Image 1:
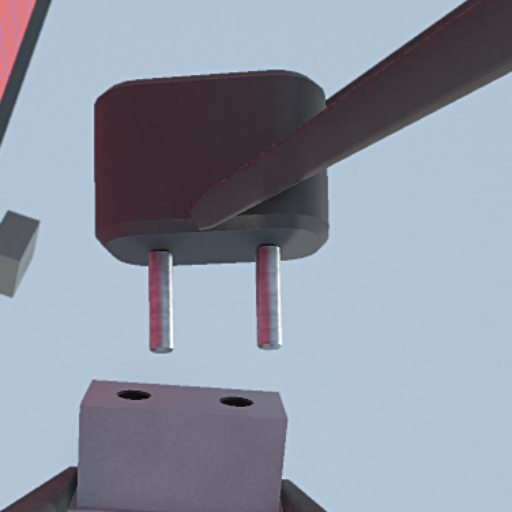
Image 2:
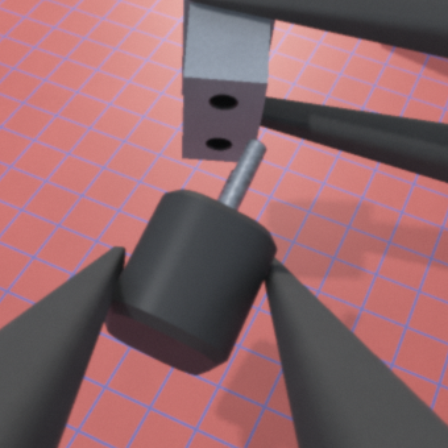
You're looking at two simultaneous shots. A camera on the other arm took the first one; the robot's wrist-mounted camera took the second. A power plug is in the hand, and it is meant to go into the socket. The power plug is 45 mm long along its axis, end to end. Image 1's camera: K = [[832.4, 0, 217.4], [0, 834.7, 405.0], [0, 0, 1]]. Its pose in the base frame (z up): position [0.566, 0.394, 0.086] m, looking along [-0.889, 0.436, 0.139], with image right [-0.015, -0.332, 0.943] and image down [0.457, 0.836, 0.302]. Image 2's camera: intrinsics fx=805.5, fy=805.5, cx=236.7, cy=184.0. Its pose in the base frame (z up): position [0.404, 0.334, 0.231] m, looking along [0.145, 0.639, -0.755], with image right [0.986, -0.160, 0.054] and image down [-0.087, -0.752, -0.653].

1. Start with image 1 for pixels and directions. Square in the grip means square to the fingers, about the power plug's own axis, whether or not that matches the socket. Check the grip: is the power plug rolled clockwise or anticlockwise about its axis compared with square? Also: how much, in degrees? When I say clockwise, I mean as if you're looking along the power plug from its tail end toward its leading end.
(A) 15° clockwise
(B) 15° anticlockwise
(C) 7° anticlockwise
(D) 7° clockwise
D

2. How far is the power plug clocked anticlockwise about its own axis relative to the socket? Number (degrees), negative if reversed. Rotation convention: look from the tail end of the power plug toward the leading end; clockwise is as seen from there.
-8

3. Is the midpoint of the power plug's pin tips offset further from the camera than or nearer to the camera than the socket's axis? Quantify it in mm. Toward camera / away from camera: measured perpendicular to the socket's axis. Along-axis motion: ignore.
Nearer, 6.3 mm

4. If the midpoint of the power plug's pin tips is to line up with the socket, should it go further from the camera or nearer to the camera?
Further

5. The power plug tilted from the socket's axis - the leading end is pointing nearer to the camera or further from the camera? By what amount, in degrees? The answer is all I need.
Nearer, 21°

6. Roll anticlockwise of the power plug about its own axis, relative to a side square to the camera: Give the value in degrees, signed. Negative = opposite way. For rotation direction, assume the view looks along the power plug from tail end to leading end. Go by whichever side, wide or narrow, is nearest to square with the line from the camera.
-7

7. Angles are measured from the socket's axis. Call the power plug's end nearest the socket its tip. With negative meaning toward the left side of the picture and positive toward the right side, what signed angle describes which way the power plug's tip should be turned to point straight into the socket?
-5°
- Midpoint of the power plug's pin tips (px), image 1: (215, 350)
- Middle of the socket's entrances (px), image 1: (185, 398)
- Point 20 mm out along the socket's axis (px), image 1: (192, 290)
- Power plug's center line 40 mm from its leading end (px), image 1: (211, 127)
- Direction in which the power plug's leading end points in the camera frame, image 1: [0.02, 1.00, -0.08]
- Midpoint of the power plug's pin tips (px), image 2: (249, 159)
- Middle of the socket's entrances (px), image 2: (221, 124)
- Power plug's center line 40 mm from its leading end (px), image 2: (167, 325)
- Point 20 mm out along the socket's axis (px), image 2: (216, 204)
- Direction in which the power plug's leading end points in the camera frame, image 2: [0.41, -0.84, 0.35]
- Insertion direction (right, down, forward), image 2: [0.05, -0.90, 0.44]
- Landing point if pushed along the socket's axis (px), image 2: (251, 115)
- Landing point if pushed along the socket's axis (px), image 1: (210, 410)
